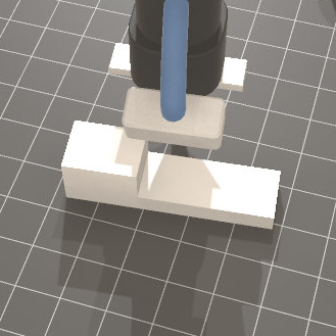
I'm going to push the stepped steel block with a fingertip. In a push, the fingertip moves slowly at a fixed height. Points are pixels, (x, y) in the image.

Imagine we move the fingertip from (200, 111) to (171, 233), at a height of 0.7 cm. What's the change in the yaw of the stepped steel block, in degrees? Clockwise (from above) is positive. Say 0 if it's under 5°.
49
